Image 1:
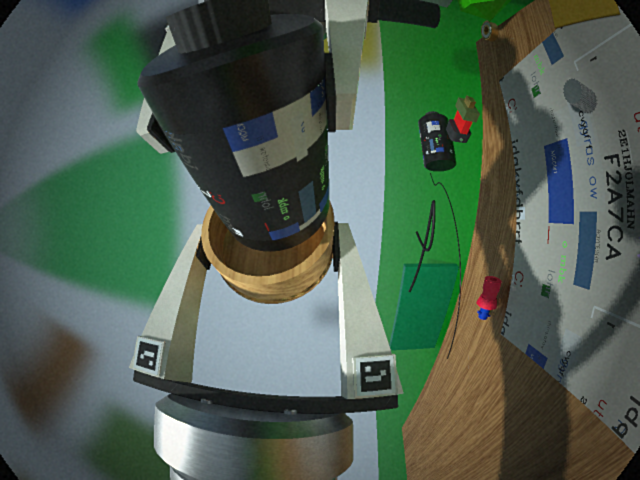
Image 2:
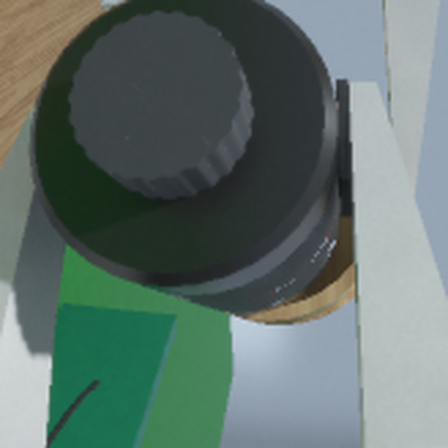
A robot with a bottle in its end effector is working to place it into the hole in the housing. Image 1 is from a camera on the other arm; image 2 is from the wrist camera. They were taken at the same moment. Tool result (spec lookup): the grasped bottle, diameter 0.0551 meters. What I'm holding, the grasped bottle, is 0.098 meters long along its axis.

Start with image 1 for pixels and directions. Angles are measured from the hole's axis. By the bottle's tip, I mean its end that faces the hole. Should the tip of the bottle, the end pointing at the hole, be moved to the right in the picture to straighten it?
No
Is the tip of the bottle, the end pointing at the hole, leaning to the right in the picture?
Yes
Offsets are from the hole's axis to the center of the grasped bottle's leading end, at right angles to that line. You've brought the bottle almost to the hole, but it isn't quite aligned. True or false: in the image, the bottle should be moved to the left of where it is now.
True
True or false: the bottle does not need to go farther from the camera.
True
